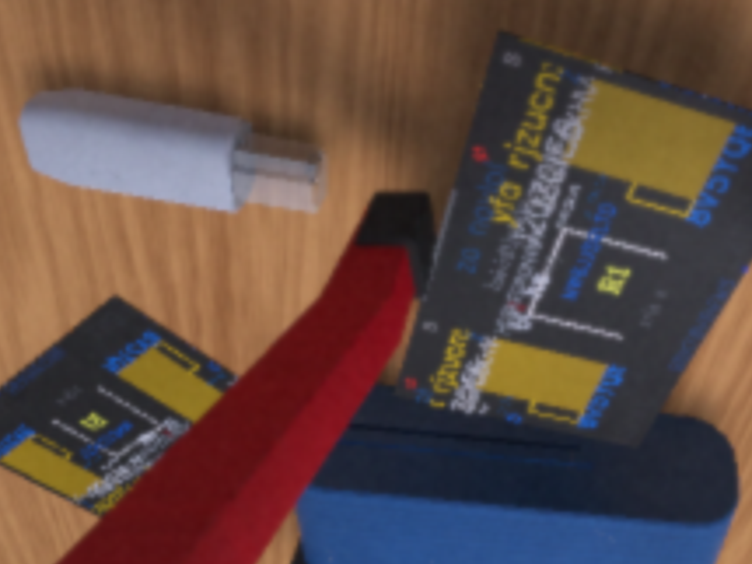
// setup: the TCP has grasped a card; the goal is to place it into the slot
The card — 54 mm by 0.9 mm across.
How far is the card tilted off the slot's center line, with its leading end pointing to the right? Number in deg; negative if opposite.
-12
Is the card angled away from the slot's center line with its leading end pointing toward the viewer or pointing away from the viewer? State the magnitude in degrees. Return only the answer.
Away, 2 deg
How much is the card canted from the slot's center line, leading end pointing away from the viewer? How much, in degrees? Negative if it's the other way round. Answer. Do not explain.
2
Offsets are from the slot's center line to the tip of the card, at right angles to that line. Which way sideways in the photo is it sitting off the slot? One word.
right
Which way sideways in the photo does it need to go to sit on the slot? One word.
left
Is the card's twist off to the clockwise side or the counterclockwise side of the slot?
counterclockwise
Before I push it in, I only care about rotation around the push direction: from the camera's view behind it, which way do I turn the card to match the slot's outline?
Clockwise
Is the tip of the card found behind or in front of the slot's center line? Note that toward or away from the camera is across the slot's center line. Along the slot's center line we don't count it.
In front
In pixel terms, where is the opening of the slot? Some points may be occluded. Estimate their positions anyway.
(464, 437)
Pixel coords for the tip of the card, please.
(519, 421)
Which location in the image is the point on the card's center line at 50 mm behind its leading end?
(594, 255)
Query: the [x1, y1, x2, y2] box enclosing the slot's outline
[350, 423, 576, 450]
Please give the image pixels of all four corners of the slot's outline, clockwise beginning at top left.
(351, 423), (576, 445), (575, 450), (350, 428)
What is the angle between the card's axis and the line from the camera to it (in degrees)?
39 deg
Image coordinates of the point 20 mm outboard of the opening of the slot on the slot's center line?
(465, 379)
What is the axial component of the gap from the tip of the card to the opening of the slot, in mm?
17.4 mm
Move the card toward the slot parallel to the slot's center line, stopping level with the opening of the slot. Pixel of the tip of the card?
(514, 470)
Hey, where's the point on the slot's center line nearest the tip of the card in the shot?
(465, 387)
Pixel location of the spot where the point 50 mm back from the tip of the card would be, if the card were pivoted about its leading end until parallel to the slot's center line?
(534, 239)
